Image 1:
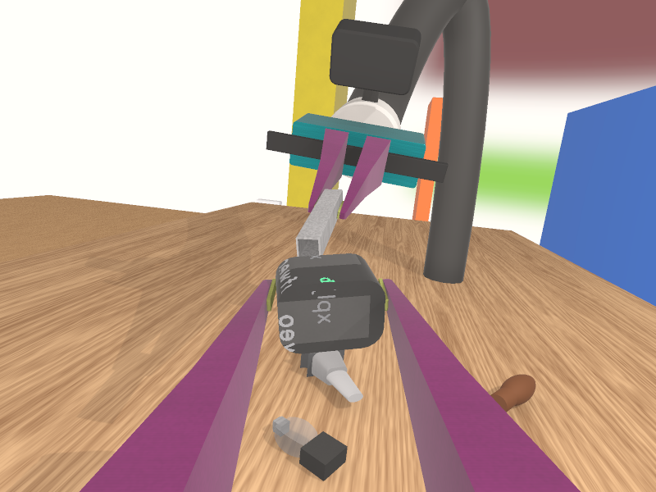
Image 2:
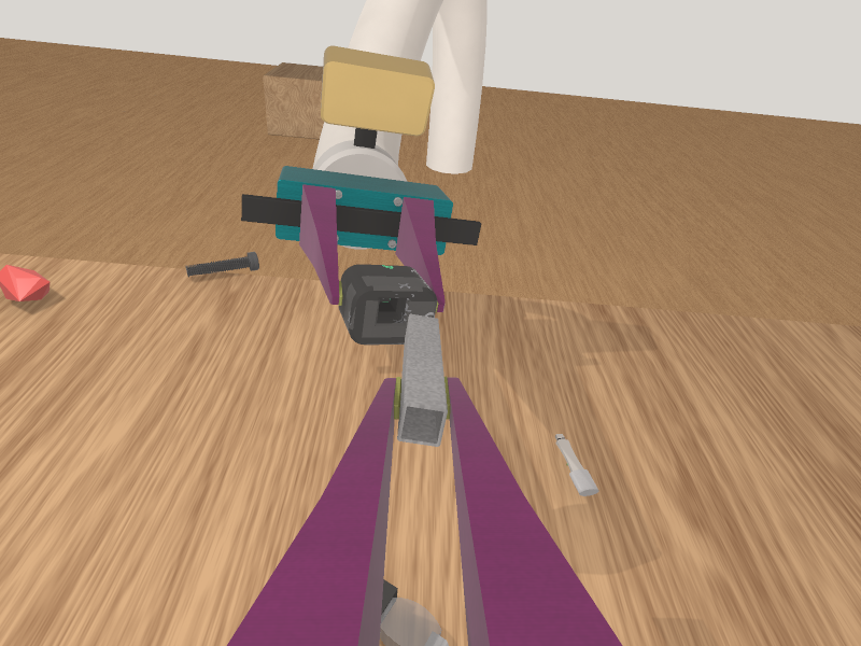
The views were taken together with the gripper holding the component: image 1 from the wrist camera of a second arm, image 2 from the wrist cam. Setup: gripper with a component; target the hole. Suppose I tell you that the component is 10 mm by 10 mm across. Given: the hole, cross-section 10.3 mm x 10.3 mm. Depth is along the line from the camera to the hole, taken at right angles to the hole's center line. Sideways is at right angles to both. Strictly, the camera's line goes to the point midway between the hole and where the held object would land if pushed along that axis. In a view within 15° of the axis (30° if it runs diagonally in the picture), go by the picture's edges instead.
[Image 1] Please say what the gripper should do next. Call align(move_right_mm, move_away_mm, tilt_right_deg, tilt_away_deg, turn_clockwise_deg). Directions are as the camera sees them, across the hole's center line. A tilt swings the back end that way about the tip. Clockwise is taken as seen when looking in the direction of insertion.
align(2.9, 4.3, -20, 0, -2)

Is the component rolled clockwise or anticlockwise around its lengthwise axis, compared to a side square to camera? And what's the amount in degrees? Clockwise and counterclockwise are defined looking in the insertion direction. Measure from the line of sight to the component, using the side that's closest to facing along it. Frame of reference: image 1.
27° clockwise

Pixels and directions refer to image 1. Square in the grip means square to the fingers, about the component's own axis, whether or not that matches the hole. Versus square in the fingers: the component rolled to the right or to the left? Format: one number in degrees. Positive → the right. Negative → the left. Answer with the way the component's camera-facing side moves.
-10

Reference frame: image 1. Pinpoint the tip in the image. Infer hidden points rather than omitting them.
(308, 248)

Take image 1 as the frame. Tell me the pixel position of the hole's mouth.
(325, 278)

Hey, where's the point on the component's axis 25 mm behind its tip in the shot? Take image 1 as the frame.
(320, 224)

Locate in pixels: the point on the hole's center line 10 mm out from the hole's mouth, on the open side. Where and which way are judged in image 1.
(321, 267)

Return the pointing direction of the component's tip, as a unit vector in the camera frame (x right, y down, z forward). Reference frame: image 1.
[-0.19, 0.45, -0.87]

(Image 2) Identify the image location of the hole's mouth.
(392, 311)

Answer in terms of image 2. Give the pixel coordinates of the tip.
(421, 329)

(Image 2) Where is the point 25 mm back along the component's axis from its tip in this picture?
(421, 360)

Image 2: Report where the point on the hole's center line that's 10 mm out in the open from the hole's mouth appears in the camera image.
(399, 324)

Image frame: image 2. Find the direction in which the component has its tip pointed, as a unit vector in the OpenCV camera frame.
[-0.01, -0.35, 0.94]

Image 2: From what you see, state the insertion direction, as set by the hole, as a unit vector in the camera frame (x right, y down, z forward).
[-0.32, -0.46, 0.83]

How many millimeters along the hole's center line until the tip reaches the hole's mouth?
21.1 mm

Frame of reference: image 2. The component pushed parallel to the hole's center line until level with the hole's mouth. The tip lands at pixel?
(403, 303)

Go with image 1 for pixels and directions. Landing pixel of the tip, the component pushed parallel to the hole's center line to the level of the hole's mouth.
(314, 270)
